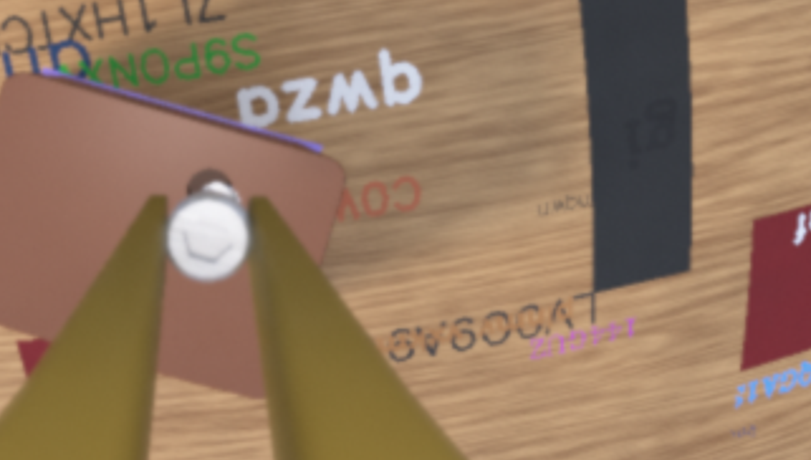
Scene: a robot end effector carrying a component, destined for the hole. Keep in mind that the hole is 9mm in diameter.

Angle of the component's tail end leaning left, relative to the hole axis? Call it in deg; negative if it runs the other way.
3.7
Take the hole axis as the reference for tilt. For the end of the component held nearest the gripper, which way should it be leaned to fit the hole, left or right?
right
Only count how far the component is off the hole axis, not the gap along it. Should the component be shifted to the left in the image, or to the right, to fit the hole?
It should be shifted to the left.
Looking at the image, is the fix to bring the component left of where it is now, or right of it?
The fix is to bring it left.
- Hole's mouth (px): (209, 191)
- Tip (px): (218, 204)
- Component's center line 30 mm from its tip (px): (210, 229)
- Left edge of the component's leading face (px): (197, 204)
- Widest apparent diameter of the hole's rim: 46 px
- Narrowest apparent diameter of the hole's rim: 45 px
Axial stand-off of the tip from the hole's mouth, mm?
Unclear when looking along the axis: roughly 3 to 21 mm. A side view would settle it.
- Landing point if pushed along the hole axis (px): (216, 196)
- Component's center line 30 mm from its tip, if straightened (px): (223, 228)
